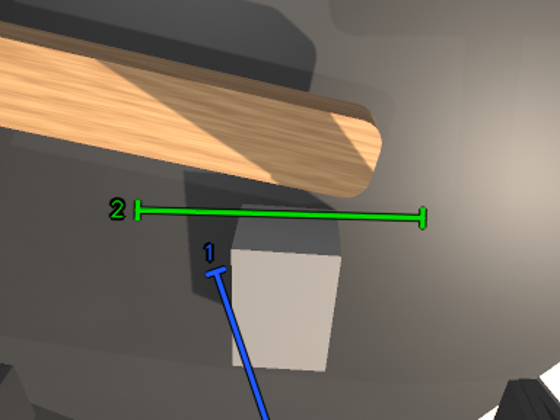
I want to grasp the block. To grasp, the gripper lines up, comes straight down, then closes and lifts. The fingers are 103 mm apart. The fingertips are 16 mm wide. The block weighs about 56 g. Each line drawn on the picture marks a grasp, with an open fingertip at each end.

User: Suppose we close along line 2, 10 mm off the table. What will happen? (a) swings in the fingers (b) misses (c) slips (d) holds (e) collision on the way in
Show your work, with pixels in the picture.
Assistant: Open fingertips: (137, 210) and (422, 218)
Way in: clear.
The fingers overlap it by 22 mm from their tips.
Width at the pads: 35 mm
Once gripped, the pads press on it head-on.
Weight: about 56 g
Center of mass: (284, 288), 26 mm horizontally from the middle of where it's gripped
The pads can hold that.
Answer: d
